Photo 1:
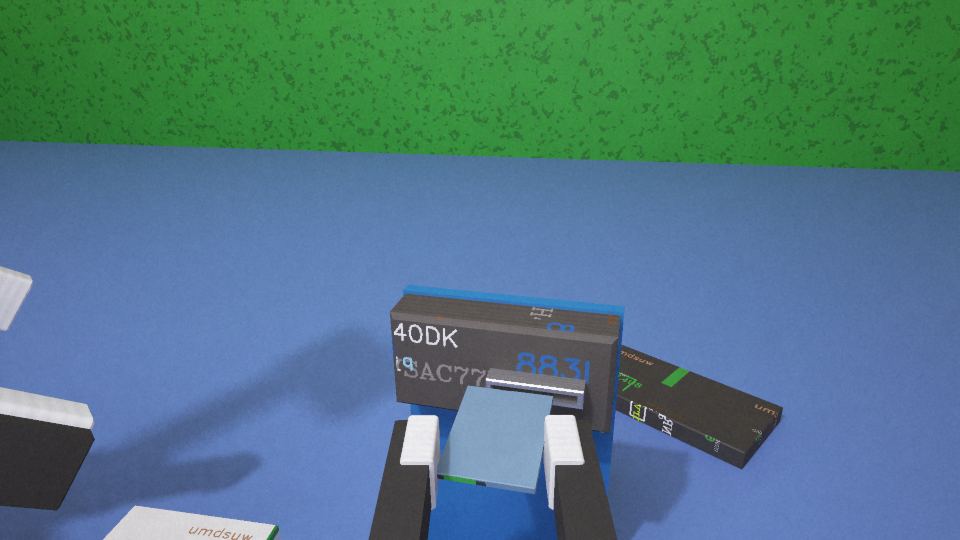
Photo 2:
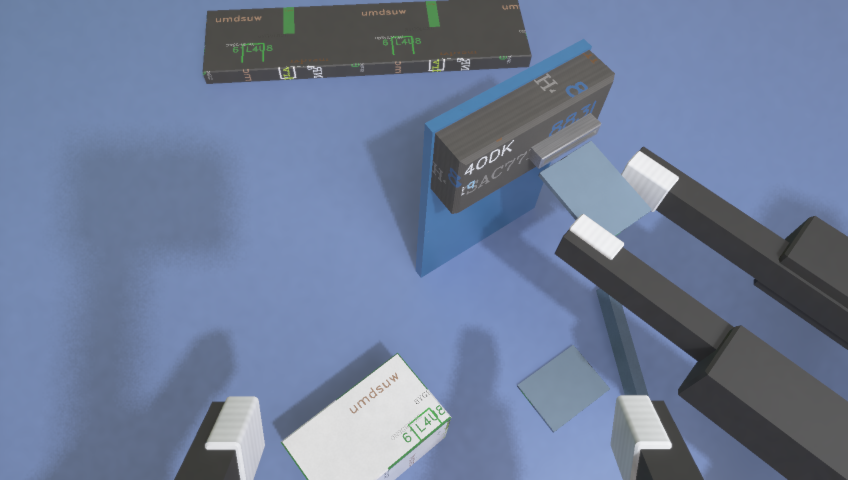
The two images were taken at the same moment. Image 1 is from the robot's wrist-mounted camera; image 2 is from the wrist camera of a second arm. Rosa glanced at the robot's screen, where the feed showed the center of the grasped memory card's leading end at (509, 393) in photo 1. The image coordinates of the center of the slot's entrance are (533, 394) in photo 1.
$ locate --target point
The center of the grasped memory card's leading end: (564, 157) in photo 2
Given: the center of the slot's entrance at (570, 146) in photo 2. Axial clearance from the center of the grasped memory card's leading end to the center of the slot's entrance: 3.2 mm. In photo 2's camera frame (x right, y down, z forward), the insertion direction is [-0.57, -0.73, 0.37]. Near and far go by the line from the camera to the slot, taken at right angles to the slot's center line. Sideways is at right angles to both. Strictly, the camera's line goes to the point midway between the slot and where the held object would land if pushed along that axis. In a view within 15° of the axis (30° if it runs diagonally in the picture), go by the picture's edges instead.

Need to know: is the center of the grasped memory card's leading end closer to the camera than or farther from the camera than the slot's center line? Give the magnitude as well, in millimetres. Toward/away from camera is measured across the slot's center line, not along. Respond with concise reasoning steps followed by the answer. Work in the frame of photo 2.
Photo 2: leading end at (564, 157), slot at (570, 146)
Photo 1: leading end at (509, 393), slot at (533, 394)
Let g be the gap along the axis, d the offset away from photo 2's camera, and s the offset to the right in photo 2
s ≈ -4.1 mm
In photo 2 it looks 1.4 mm out along the axis: 0.94 g + 0.34 d = 1.4
In photo 1 it looks -6.3 mm across the axis (right is positive): 0.73 d + 0.68 s = -6.3
Solving: g = 3.2 mm, d = -4.8 mm
Answer: closer, 4.8 mm
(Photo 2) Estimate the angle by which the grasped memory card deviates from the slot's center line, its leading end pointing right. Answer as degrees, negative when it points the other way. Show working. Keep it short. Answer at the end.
Leading end at (564, 157)
30 mm back along its center line: (621, 223)
If it were straight, that would be at (624, 219)
The difference has a component of 5.0 px left
At about 3.1 px/mm, that's 5.0 / 3.1 = 1.6 mm
Its tail end leans asin(1.6 / 30) = 3° that way, so its leading end points right
Answer: 3
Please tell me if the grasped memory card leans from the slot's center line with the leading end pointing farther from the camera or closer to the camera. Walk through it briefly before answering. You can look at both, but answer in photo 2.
Leading end at (564, 157)
30 mm back along its center line: (621, 223)
If it were straight, that would be at (624, 219)
The difference has a component of 2.2 px farther from the camera
At about 0.64 px/mm, that's 2.2 / 0.64 = 3.4 mm
Its tail end leans asin(3.4 / 30) = 7° that way, so its leading end points closer to the camera
Answer: closer
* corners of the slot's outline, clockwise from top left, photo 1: (490, 384), (577, 396), (577, 404), (490, 392)
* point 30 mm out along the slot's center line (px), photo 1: (511, 465)
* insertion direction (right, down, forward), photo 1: [0.25, -0.38, 0.89]
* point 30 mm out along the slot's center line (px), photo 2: (629, 206)
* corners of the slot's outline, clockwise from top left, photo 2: (544, 159), (597, 128), (595, 133), (543, 164)
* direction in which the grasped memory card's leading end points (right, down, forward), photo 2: [-0.58, -0.77, 0.26]
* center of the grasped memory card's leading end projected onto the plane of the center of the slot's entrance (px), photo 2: (558, 151)
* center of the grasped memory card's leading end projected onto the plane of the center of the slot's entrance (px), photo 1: (512, 386)
